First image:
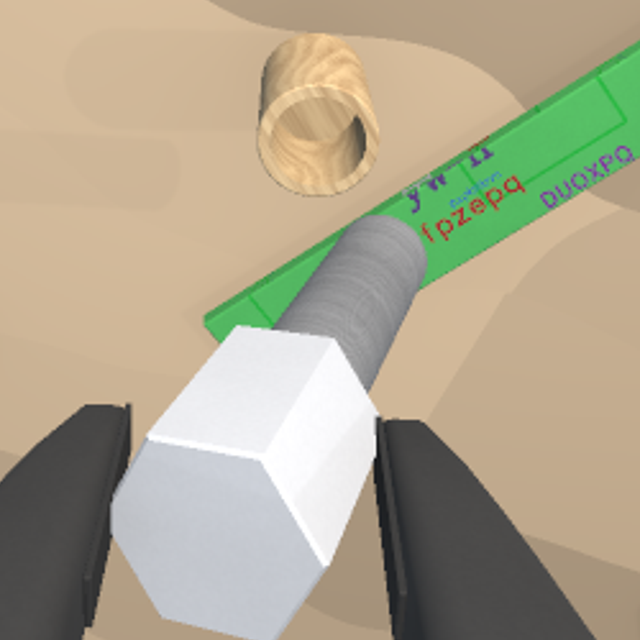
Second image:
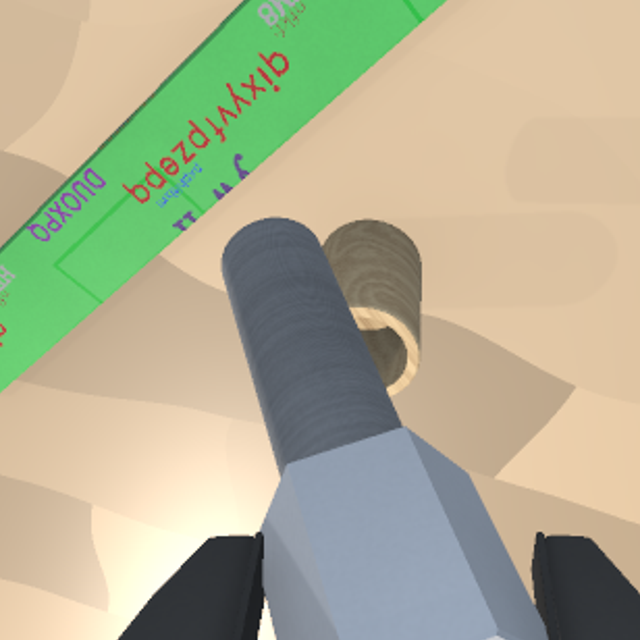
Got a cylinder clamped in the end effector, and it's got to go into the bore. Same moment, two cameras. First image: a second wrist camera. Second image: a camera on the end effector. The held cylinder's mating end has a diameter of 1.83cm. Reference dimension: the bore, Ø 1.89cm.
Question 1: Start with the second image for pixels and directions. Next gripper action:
Swing the cylinder's tail end 20 deg left, pivoting on its tip. Shift the cylinder 19 mm right and 19 mm away from the camera. Then guide it straight in.
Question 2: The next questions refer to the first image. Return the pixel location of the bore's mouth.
(318, 142)
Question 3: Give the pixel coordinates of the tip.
(382, 257)
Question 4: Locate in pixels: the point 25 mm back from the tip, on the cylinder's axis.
(349, 311)
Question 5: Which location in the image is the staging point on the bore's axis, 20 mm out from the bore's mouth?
(321, 186)
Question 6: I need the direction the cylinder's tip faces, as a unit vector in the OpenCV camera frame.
[0.34, -0.22, 0.92]
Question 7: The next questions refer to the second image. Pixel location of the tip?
(273, 263)
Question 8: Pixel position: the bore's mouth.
(360, 356)
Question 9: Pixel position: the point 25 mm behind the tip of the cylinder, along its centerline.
(304, 350)
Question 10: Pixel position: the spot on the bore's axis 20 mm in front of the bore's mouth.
(353, 421)
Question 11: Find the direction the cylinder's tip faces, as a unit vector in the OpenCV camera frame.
[-0.33, -0.69, 0.65]
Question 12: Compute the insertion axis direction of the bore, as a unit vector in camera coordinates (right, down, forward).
[0.00, -0.67, 0.75]
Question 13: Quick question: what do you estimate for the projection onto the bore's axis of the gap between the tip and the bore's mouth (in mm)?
3
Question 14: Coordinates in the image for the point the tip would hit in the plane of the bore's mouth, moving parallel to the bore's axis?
(275, 254)
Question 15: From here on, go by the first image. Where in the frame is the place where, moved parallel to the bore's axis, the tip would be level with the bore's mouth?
(380, 249)
